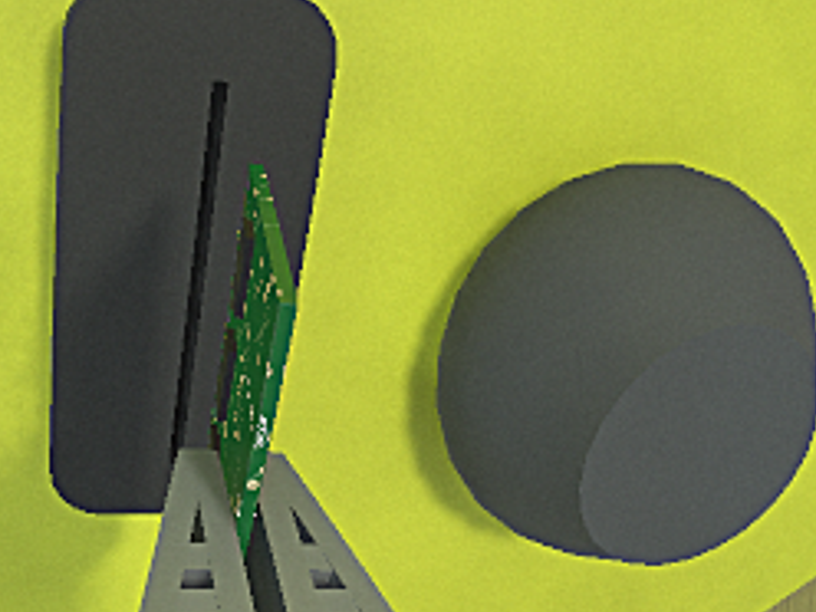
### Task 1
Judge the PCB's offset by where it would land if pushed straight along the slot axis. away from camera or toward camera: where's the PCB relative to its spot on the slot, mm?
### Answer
away from camera, 4 mm
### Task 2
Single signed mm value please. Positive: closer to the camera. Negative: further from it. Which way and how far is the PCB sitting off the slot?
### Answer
-4
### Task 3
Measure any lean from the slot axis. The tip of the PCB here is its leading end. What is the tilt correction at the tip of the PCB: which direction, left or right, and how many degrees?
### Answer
Left, 7°
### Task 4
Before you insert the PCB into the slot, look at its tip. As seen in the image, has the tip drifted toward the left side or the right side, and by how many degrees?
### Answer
The right side, 7 degrees
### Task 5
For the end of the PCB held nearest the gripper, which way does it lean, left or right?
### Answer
left
